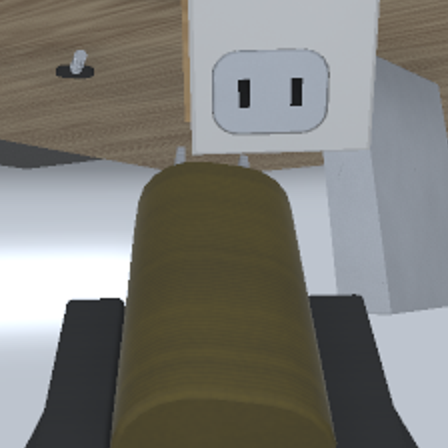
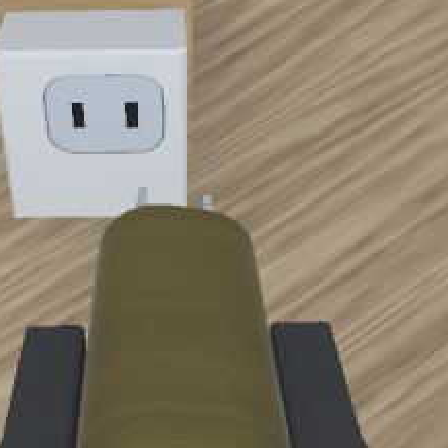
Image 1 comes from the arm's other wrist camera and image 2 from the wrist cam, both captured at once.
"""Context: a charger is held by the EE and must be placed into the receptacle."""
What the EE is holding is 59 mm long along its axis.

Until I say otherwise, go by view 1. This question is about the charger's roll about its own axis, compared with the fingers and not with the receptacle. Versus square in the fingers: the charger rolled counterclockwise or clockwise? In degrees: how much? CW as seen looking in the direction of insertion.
10.4° clockwise

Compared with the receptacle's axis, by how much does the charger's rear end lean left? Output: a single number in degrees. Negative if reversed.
+1.3

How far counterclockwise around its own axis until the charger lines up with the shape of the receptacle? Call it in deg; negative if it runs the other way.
+10.4

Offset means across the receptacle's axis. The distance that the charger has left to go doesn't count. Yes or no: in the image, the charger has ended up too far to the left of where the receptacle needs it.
Yes

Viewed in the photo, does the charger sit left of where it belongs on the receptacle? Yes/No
Yes

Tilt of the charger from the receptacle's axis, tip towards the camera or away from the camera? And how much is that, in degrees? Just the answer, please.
4.1° towards
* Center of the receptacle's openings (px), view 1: (270, 92)
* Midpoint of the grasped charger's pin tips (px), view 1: (210, 162)
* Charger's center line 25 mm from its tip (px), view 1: (213, 257)
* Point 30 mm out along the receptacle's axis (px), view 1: (288, 163)
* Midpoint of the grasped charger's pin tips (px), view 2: (172, 202)
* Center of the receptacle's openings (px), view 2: (105, 115)
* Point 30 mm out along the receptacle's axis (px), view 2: (93, 206)
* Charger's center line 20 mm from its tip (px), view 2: (174, 278)
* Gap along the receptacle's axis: 29 mm
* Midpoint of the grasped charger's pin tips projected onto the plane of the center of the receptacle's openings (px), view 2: (171, 114)
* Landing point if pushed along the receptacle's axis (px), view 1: (206, 94)
